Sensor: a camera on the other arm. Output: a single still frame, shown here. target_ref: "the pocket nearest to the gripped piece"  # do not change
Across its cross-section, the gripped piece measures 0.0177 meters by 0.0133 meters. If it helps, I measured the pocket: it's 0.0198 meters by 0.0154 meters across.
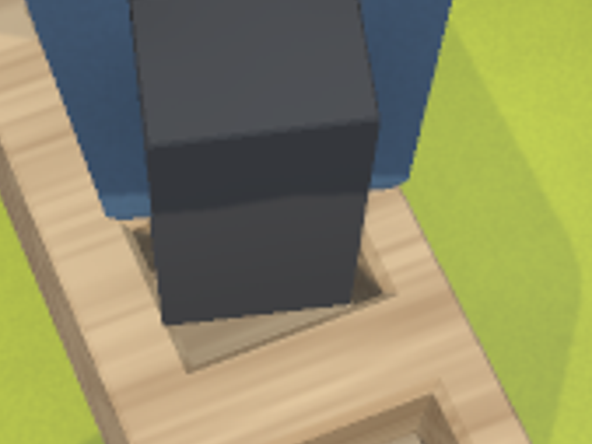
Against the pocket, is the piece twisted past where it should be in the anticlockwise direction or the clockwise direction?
clockwise
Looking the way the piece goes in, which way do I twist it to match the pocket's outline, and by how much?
Counterclockwise, 16°
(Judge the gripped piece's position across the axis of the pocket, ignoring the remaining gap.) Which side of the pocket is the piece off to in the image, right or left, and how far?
Left, 1.0 mm
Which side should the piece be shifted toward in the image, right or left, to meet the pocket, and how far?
Right, 1.0 mm
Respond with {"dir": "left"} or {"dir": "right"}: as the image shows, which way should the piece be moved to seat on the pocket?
{"dir": "right"}
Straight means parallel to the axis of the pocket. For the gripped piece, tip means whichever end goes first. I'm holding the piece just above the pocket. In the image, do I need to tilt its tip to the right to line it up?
No
